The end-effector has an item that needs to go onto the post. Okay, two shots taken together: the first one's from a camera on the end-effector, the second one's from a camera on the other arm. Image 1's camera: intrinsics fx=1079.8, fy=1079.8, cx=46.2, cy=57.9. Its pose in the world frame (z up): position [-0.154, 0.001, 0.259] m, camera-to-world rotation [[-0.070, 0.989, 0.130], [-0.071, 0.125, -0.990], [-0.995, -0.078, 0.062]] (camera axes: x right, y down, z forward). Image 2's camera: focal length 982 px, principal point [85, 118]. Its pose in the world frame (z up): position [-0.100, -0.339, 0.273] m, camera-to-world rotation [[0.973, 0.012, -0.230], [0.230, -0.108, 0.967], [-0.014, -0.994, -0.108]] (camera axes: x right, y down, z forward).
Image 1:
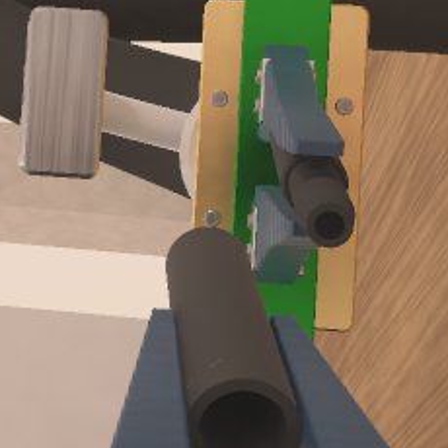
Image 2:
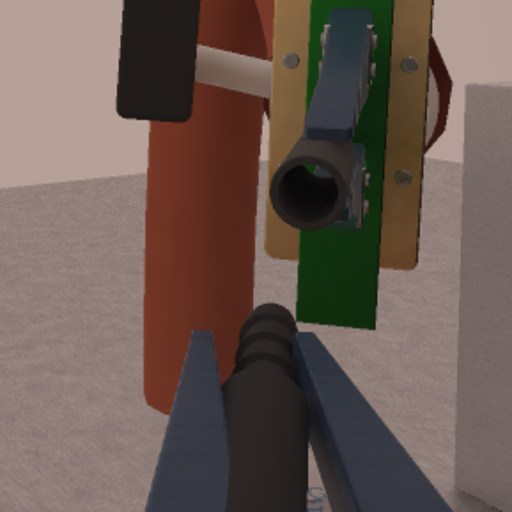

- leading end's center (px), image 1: [207, 265]
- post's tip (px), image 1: [329, 225]
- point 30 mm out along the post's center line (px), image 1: [351, 283]
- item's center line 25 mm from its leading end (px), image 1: [222, 334]
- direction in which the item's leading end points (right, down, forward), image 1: [0.06, -0.19, 0.98]
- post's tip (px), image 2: [271, 324]
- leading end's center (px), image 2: [307, 193]
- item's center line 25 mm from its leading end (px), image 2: [317, 172]
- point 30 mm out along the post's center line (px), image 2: [278, 264]
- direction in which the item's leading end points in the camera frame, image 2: [-0.29, 0.10, -0.95]
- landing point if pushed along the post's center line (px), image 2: [307, 212]
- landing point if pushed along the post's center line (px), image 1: [208, 244]
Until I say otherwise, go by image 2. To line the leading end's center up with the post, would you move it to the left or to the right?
left
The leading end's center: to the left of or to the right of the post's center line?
right
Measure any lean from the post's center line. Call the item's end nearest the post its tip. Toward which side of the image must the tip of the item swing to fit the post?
Right
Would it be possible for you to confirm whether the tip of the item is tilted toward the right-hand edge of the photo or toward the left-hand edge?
It is tilted toward the left-hand edge.
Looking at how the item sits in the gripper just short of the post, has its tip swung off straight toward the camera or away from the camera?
Its tip has swung 5° toward the camera.
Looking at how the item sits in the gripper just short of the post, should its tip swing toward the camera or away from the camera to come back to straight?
Its tip should swing 5° away from the camera.
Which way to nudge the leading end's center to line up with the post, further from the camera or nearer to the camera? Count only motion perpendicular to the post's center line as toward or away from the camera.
further
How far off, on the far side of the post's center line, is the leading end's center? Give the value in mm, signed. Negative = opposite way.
-20.0
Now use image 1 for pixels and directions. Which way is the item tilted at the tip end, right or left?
Left
